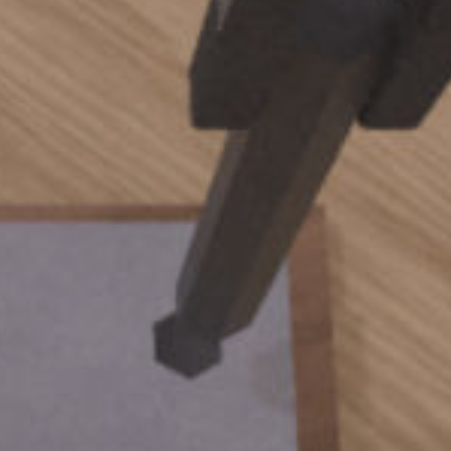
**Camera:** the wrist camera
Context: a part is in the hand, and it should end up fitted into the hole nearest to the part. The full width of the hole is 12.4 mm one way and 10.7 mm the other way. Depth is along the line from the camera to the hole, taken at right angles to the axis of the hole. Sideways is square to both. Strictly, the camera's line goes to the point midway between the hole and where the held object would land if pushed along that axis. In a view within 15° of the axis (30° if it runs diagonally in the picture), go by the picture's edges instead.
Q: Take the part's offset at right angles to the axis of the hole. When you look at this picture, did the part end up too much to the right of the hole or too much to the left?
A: right
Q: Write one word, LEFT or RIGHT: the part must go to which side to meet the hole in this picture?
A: LEFT
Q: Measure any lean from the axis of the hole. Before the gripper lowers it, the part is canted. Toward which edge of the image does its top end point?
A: Left
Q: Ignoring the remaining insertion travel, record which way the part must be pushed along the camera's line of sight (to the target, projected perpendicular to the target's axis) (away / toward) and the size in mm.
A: Away, 1.4 mm
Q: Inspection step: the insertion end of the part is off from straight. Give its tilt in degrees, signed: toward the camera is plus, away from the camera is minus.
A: 5°
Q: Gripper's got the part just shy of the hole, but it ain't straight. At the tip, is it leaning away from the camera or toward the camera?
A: Toward
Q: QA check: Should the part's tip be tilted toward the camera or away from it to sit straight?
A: The tip should be tilted 5° away from the camera.
